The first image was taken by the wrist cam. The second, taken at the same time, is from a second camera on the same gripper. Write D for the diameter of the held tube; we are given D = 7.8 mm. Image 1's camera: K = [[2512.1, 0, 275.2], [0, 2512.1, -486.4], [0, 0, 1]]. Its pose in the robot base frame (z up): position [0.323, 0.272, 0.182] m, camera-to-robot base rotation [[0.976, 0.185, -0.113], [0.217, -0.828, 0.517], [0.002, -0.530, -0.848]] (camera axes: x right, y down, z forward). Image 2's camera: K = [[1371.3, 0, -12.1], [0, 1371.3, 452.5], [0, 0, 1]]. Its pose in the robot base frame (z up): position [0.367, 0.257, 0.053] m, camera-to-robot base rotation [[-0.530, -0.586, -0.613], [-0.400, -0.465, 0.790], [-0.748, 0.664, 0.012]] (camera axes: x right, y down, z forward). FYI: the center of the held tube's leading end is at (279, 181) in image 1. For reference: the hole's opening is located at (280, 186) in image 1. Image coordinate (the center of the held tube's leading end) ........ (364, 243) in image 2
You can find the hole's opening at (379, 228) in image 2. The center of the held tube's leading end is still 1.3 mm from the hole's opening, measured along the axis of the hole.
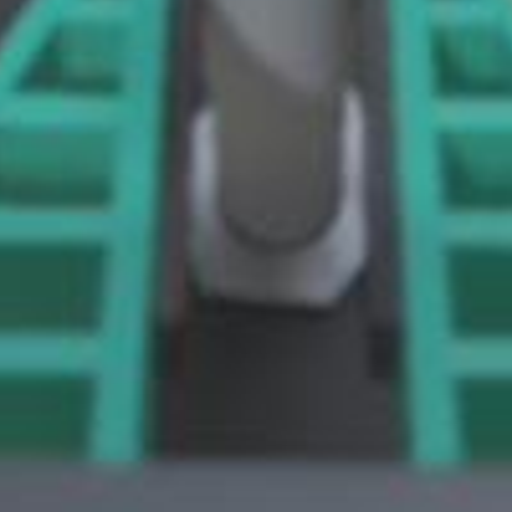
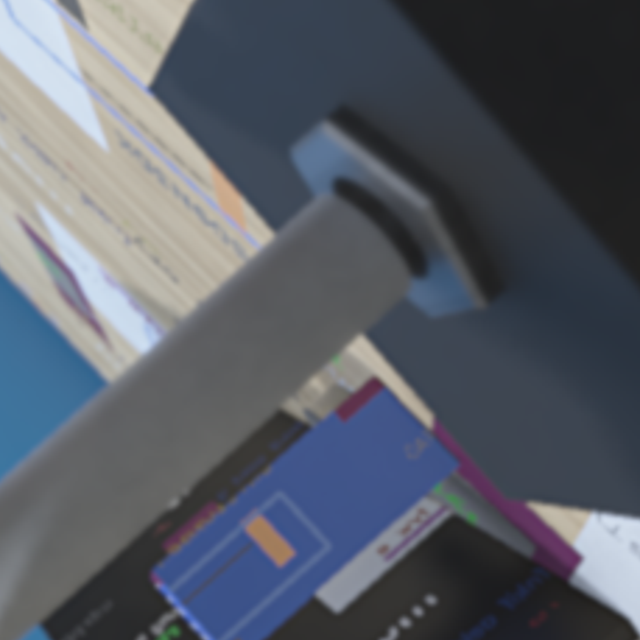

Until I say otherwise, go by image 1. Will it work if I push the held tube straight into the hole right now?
Yes. It's lined up and straight, so push it straight in.

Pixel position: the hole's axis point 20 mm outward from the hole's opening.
(281, 76)

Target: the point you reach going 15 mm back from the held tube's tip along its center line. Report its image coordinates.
(279, 100)

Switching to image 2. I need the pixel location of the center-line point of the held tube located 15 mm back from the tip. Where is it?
(175, 413)

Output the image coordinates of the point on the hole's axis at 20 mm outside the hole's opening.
(126, 452)

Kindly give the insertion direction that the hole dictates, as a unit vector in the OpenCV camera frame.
[0.75, -0.66, -0.01]

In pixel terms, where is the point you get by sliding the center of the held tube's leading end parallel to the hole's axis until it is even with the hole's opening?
(380, 229)

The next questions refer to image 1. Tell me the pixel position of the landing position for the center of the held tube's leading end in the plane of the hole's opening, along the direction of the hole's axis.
(279, 187)
